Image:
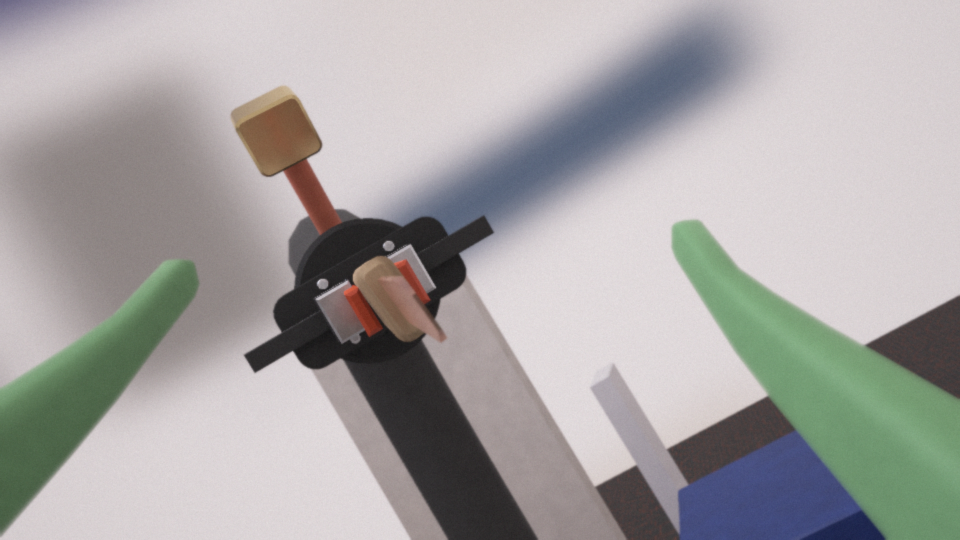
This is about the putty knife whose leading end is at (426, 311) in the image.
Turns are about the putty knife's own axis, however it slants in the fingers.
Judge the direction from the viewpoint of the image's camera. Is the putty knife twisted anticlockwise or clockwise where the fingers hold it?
anticlockwise

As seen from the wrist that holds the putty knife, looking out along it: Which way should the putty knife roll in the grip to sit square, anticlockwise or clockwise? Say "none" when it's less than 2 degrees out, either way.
anticlockwise

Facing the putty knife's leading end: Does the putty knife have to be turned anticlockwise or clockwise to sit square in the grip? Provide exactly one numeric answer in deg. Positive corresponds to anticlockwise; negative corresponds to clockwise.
-6
